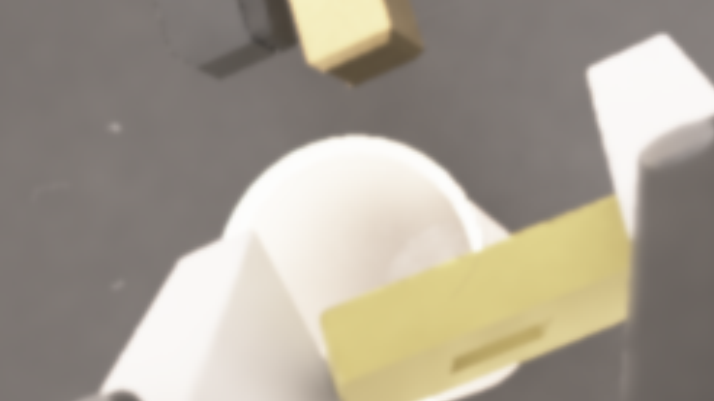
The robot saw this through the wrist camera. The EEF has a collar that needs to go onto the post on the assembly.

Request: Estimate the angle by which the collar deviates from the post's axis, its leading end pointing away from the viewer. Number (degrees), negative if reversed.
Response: -4

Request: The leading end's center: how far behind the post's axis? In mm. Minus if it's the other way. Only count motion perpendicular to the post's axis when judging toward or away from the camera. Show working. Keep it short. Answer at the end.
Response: Leading end at (474, 283), post at (370, 64)
Gap along the axis ≈ 17.5 mm
Pushed straight on, it lands at (411, 78)
Its miss has a component of 25.2 px away from the viewer
Scale that way ≈ 4.61 px/mm
Offset = 25.2 / 4.61 = 5.5 mm
Answer: 5.5

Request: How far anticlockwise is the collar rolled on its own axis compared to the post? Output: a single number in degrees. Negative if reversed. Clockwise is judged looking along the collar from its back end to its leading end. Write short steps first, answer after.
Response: Across its leading end, its midline runs from (323, 343) to (621, 225)
Matched to the post, that would run from (338, 350) to (616, 214)
So it's rolled about 24° clockwise
Answer: -24

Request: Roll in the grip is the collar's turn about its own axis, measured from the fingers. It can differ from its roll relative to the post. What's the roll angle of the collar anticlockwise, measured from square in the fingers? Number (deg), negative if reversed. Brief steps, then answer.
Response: Across its leading end, its midline runs from (323, 343) to (621, 225)
Square in the fingers, that would run from (331, 349) to (620, 216)
So it's rolled about 17° clockwise
Answer: -17

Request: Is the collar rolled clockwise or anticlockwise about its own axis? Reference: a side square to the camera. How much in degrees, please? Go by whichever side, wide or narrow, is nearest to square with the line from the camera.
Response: clockwise, 7 deg

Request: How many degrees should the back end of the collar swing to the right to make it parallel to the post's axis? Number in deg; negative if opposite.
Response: -5

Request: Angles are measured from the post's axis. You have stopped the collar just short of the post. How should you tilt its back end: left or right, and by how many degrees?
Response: Left, 5°

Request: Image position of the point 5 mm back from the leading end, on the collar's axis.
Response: (499, 345)

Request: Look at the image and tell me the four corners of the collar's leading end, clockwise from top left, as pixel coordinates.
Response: (316, 311), (642, 183), (602, 261), (329, 370)

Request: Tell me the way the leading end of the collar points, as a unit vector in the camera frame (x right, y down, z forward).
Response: [-0.37, -0.85, 0.37]

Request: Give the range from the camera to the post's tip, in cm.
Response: 13.0 cm

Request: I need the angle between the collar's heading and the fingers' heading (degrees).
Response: 59 deg

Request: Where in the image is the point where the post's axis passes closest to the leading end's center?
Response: (434, 277)
